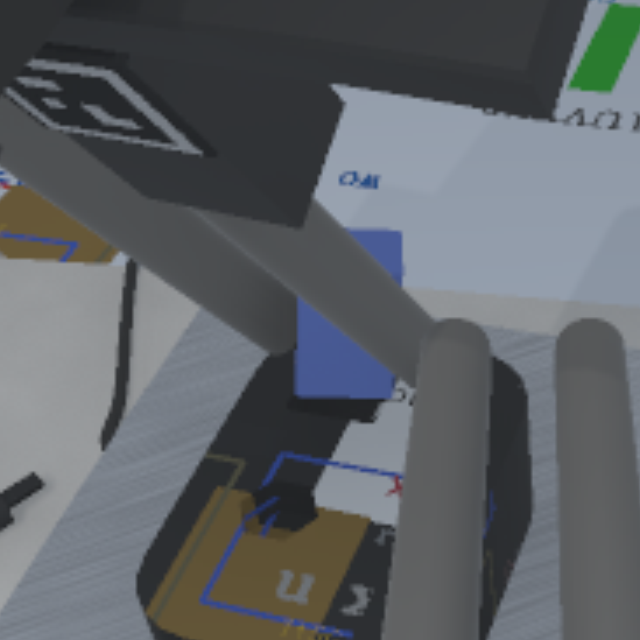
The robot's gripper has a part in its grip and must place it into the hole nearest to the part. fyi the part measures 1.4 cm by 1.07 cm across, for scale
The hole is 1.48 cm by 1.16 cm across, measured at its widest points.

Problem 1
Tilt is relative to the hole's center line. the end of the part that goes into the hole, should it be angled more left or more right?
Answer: right
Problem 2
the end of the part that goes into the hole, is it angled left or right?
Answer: left
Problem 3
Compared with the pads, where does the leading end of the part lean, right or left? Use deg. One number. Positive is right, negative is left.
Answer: -7
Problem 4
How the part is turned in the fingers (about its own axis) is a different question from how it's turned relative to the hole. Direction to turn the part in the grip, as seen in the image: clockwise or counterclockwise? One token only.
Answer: clockwise
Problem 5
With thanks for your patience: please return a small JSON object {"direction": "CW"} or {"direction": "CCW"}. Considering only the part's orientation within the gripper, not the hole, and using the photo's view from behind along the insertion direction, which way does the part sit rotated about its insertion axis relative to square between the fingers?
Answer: {"direction": "CCW"}
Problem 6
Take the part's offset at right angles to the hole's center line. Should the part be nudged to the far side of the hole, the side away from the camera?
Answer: Yes
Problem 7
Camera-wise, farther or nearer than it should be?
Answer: Nearer
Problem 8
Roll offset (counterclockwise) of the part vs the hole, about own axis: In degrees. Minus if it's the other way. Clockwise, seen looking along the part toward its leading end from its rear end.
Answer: 21
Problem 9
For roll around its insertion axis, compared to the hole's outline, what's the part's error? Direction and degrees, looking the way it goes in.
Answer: Counterclockwise 21°
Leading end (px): (344, 373)
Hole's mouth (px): (342, 391)
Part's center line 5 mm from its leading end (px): (345, 347)
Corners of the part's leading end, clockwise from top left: (297, 349), (391, 352), (392, 399), (295, 396)
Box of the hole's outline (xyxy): [283, 359, 400, 424]
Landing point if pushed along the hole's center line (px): (351, 419)
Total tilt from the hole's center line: 10°
